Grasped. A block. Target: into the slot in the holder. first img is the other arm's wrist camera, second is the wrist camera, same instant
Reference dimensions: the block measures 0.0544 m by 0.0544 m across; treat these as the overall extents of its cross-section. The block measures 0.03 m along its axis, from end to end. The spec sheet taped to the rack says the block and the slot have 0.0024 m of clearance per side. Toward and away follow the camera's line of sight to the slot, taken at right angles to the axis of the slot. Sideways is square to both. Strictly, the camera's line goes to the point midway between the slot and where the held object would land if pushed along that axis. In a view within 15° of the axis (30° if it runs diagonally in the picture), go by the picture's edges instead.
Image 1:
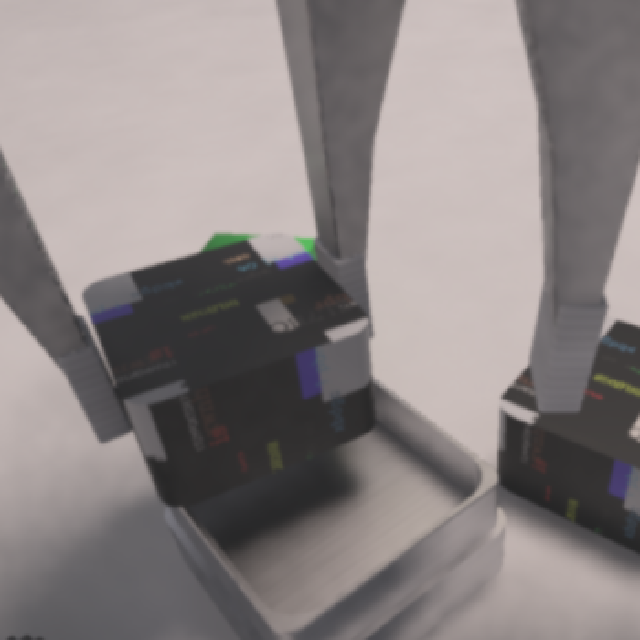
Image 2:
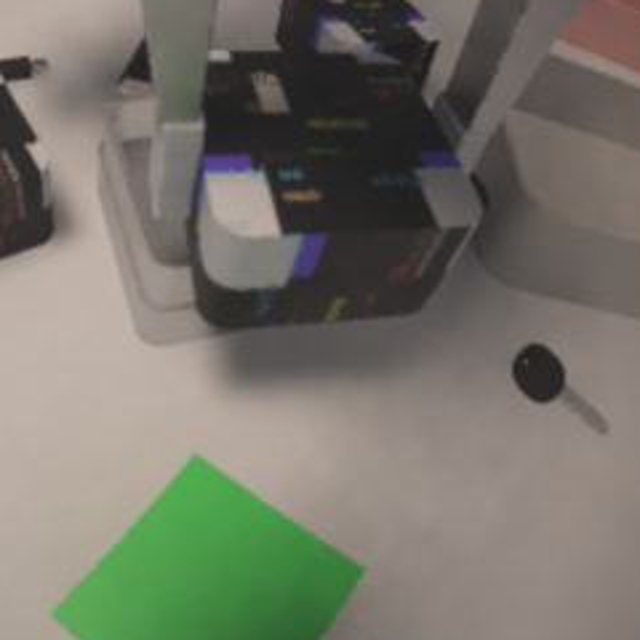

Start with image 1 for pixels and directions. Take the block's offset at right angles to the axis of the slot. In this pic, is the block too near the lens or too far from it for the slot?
Too far

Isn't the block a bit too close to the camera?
No

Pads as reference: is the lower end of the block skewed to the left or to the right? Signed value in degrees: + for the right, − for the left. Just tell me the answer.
-2

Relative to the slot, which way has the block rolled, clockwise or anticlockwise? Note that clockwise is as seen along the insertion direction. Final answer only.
clockwise

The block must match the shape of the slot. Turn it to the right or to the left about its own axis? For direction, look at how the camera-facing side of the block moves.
right

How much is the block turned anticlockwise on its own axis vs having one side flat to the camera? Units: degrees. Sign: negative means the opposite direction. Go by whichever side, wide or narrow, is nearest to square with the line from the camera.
11

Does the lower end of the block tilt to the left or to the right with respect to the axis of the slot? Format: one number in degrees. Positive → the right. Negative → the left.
-2

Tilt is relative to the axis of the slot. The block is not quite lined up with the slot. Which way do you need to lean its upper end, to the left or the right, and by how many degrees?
To the left, 2°

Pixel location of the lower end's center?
(243, 403)

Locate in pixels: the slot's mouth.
(322, 472)

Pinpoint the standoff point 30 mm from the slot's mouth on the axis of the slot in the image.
(304, 377)

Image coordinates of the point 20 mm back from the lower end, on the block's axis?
(228, 340)

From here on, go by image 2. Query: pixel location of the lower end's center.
(297, 224)

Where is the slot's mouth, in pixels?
(237, 159)

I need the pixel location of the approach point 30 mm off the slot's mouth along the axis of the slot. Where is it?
(256, 68)

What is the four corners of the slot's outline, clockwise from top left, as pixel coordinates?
(107, 104), (289, 85), (378, 224), (160, 264)

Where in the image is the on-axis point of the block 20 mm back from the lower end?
(317, 163)

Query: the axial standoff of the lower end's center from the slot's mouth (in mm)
5.7

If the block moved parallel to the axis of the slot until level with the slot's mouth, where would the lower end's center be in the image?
(292, 239)

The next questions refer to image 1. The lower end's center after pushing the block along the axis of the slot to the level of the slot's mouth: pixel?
(247, 419)

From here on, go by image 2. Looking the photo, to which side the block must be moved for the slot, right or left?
Left
